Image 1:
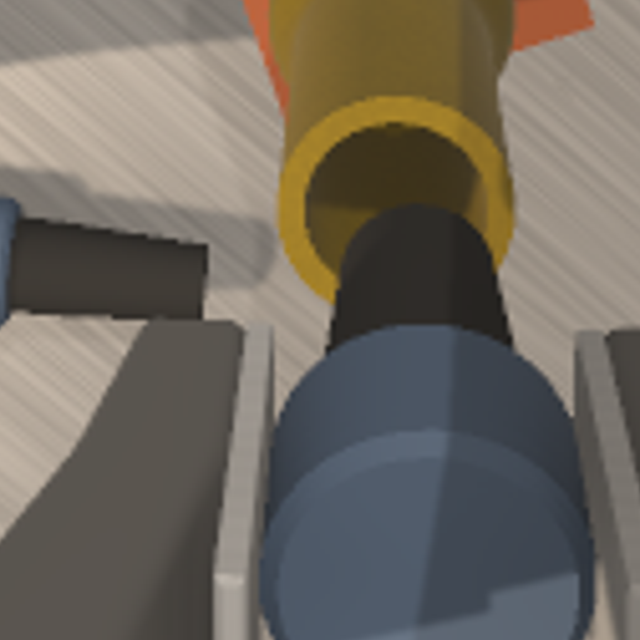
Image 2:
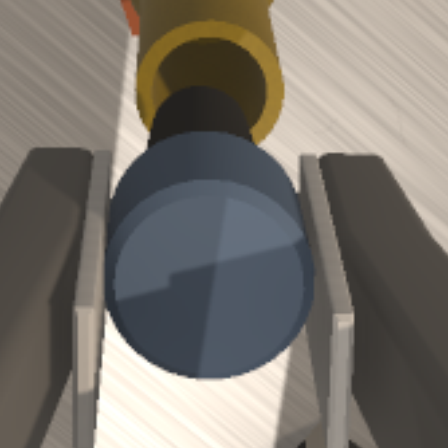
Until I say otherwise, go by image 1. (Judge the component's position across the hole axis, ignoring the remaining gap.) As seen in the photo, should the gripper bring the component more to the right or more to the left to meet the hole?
It should bring it more to the left.
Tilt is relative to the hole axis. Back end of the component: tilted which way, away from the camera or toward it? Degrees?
Away from the camera, 3°
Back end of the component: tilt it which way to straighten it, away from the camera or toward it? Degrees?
Toward the camera, 3°
